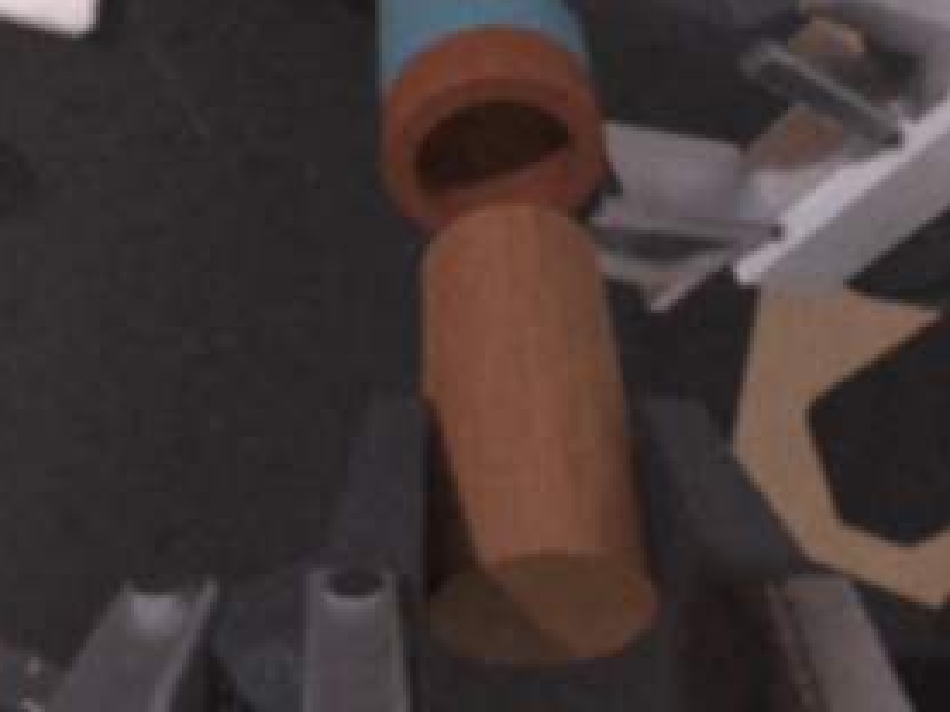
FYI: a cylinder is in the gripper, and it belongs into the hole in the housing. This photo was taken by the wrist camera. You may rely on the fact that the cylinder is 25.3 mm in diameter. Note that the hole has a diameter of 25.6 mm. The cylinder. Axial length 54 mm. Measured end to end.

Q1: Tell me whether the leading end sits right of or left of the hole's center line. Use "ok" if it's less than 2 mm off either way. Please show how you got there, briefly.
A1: Leading end at [510, 271], hole at [495, 164]
Gap along the axis ≈ 22.7 mm
Pushed straight in, it lands at [495, 164]
Its miss has a component of 0.4 px right
Scale that way ≈ 6.39 px/mm
Offset = 0.4 / 6.39 = 0.1 mm
=> ok
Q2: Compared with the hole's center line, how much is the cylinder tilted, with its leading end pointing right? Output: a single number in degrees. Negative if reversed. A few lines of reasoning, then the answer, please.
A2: Leading end at [510, 271]
50 mm back along its center line: [540, 583]
If it were straight, that would be at [553, 596]
The difference has a component of 11.4 px left
At about 8.9 px/mm, that's 11.4 / 8.9 = 1.3 mm
Its rear end leans asin(1.3 / 50) = 1° that way, so its leading end points right
=> 1
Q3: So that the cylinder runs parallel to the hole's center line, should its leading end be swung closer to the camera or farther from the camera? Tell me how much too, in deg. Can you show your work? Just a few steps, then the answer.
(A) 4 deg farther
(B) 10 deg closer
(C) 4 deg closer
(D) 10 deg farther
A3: If it were straight, the cylinder would be seen about 48° from end-on
It's seen about 44° from end-on
Its rear end leans 48 - 44 = 4° closer to the camera, so its leading end points farther from the camera
=> C
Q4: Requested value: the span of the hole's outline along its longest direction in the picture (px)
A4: 163 px
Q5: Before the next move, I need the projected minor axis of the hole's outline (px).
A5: 120 px
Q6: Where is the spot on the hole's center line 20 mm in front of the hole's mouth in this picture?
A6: [507, 257]
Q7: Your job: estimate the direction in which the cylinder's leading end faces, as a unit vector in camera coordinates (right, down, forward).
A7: [-0.01, -0.74, 0.68]
